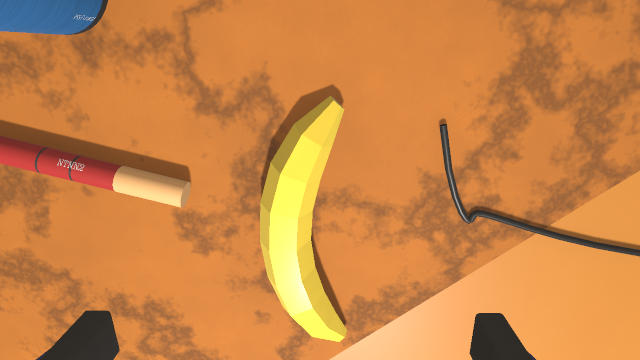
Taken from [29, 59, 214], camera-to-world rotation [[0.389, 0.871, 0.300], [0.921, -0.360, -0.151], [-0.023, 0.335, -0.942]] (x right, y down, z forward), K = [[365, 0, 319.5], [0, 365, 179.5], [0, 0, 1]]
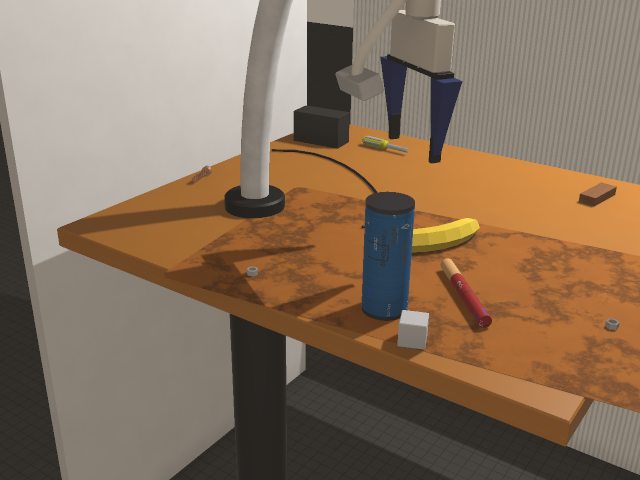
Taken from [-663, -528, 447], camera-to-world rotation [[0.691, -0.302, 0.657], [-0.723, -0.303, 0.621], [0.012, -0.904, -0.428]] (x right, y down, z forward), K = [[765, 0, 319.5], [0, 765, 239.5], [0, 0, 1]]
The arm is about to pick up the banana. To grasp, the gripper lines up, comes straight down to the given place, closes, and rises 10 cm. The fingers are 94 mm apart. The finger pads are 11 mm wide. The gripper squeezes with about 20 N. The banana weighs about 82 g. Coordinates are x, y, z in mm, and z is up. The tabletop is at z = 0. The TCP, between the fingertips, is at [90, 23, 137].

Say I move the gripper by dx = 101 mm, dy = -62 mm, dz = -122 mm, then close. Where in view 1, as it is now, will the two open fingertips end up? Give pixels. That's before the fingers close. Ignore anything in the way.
[219, 339] and [355, 341]

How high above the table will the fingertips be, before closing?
15 mm

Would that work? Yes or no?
No
